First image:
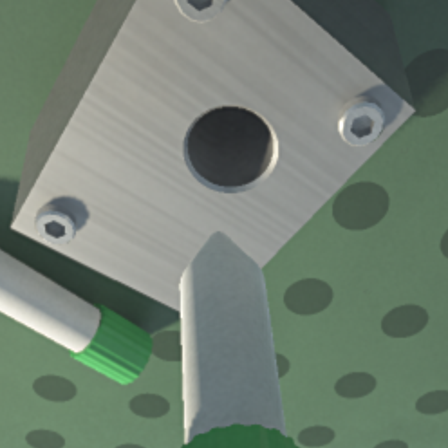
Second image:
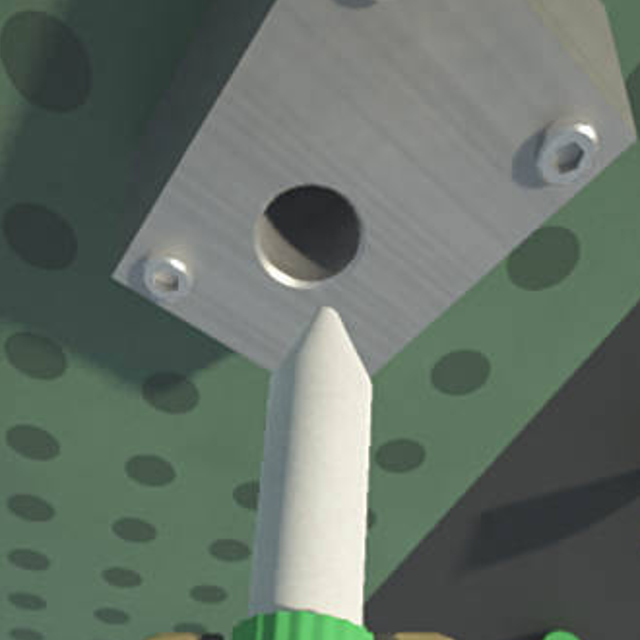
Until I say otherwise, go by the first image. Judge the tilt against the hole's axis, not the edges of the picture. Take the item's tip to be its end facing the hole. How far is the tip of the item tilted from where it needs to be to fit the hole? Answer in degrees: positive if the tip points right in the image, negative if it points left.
-2°
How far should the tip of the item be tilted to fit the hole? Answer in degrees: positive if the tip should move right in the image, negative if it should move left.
+2°
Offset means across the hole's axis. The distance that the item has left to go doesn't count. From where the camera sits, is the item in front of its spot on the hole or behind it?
behind
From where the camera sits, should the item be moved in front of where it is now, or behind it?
in front
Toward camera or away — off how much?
3 mm away from the camera.
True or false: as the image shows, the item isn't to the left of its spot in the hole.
False
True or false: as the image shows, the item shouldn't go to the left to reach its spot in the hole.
True
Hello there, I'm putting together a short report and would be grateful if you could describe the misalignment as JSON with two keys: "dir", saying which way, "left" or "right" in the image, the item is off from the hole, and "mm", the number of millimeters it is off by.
{"dir": "left", "mm": 2}
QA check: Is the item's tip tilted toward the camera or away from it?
The tip is tilted 5° away from the camera.
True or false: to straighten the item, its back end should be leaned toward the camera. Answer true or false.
false
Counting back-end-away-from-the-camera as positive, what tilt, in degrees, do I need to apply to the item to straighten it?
5 degrees
